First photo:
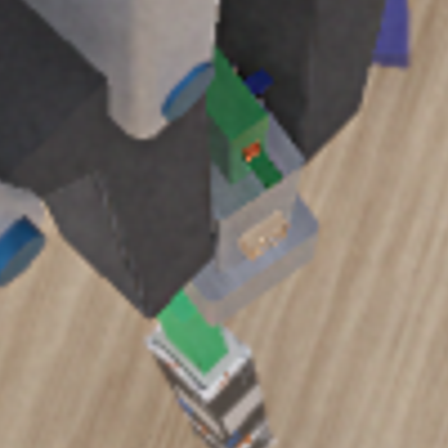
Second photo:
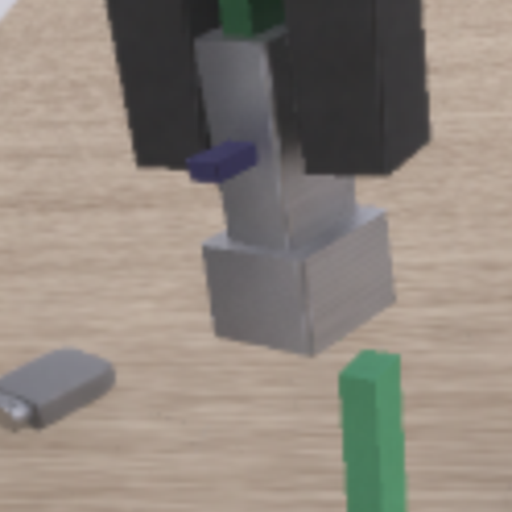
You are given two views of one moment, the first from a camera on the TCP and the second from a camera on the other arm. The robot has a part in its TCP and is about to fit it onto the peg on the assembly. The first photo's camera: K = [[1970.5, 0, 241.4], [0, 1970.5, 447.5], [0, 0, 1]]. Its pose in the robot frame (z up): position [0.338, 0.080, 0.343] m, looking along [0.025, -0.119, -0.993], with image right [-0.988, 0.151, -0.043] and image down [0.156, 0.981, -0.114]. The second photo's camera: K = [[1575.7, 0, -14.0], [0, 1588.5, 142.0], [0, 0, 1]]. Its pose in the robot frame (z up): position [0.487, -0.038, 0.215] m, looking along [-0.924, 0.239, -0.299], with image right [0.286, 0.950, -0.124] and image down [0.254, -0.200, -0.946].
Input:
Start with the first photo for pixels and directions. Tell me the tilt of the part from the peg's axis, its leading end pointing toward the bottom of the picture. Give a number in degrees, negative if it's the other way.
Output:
3
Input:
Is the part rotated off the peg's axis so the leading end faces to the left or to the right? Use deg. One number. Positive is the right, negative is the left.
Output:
-2
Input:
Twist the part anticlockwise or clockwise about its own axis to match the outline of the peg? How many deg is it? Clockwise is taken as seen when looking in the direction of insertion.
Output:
Anticlockwise, 10°
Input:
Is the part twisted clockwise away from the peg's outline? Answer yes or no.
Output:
Yes
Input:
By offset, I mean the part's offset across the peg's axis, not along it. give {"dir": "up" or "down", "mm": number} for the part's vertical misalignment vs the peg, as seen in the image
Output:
{"dir": "up", "mm": 5}
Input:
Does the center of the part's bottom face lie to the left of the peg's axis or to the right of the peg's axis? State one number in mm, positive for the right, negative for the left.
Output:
5
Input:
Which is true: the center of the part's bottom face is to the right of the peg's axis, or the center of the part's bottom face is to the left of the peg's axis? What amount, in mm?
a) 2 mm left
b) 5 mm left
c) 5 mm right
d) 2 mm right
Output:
c
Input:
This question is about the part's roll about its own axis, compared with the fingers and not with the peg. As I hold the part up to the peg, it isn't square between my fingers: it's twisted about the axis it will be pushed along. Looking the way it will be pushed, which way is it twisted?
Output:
Clockwise
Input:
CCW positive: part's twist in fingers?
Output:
-10°
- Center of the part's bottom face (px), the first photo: [220, 231]
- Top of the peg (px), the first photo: [174, 287]
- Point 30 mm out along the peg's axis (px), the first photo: [149, 224]
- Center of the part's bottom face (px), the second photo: [305, 319]
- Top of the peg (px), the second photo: [369, 364]
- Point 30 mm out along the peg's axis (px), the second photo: [354, 97]
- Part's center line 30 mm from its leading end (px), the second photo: [271, 54]
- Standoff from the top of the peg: 4 mm
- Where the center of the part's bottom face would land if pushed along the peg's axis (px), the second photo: [307, 353]
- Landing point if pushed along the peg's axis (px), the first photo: [222, 239]
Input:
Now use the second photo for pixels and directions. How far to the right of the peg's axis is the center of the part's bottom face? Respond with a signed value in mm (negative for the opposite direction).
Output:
-6
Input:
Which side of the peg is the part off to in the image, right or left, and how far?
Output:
Left, 6 mm
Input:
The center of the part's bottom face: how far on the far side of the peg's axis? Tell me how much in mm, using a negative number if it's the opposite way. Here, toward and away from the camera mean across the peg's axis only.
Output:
3
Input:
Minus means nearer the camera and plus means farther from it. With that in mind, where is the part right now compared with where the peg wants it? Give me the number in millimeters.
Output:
+3 mm
